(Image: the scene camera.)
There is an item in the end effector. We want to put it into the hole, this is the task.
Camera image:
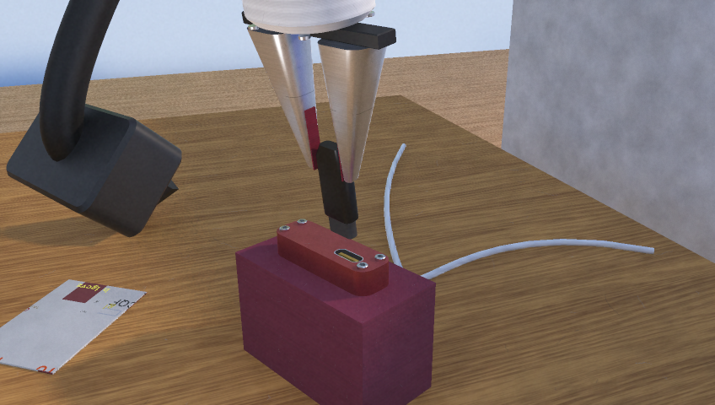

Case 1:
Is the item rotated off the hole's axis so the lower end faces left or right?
right
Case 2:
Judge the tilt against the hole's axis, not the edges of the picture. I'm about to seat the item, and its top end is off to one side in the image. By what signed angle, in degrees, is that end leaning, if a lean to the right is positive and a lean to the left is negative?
-6°
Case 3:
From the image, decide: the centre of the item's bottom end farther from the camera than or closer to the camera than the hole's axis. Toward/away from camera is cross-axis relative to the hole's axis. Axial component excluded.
farther
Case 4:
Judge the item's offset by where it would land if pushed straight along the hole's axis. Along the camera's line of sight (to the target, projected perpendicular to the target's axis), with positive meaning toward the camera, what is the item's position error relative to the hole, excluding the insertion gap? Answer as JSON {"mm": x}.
{"mm": -2.9}
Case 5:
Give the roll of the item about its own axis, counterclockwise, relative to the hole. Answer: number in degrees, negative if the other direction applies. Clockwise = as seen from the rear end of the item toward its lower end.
0
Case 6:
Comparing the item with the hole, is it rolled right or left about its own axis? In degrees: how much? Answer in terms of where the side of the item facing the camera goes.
0°
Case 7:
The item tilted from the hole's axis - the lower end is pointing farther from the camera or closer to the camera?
farther
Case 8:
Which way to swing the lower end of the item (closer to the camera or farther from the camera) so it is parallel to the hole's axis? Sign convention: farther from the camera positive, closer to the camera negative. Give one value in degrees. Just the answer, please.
-7
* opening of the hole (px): (348, 255)
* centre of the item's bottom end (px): (343, 232)
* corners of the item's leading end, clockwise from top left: (328, 229), (337, 224), (359, 234), (350, 240)
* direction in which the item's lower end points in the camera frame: [0.10, 0.86, 0.49]
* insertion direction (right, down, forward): [0.00, 0.92, 0.38]
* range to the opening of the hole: 34.0 cm
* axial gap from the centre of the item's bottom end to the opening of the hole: 12.1 mm
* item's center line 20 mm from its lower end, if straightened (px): (343, 196)
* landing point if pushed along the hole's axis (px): (344, 253)
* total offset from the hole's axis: 3.7 mm
